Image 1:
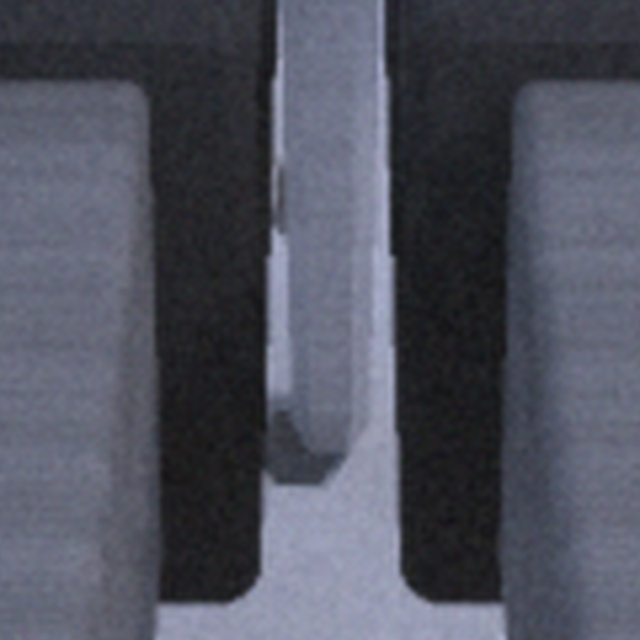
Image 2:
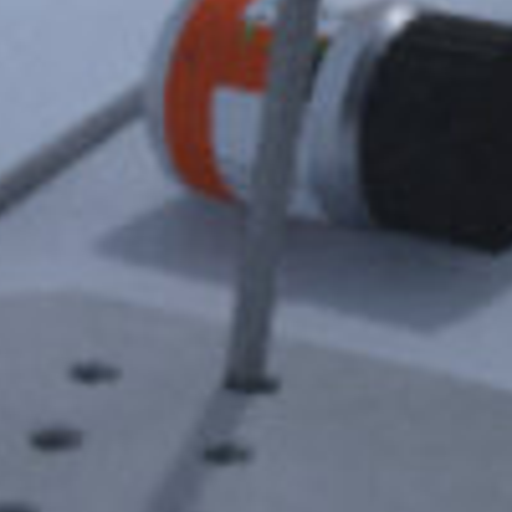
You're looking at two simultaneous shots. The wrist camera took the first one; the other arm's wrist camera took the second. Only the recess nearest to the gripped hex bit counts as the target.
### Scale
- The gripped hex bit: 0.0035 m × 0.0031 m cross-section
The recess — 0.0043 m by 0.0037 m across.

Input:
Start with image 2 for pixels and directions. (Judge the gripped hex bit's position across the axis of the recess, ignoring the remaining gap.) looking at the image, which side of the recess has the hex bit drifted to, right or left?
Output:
left
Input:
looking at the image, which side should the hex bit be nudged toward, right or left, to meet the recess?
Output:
right
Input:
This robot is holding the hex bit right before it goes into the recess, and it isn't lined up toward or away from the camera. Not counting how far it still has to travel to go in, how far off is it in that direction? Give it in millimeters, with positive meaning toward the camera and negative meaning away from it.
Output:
-1.6 mm
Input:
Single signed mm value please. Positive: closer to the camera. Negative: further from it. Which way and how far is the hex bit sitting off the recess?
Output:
-1.6
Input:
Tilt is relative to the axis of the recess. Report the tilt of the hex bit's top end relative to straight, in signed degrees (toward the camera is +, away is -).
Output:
+2°
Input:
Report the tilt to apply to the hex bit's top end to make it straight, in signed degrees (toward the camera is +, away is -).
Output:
-2°
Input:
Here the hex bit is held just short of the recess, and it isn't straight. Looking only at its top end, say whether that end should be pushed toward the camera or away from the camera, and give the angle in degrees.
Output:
Away from the camera, 2°
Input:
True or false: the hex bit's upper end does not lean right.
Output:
false
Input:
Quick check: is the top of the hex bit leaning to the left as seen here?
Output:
No.
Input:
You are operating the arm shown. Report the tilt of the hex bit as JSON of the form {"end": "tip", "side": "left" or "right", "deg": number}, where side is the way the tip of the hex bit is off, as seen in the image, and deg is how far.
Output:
{"end": "tip", "side": "left", "deg": 6}
